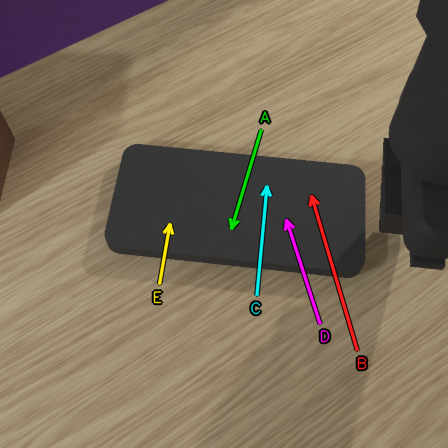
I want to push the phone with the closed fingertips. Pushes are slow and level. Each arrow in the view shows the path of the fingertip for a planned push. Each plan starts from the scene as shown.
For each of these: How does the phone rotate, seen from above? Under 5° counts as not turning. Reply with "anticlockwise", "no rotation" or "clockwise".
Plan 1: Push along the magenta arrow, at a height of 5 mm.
anticlockwise
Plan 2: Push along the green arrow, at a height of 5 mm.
no rotation
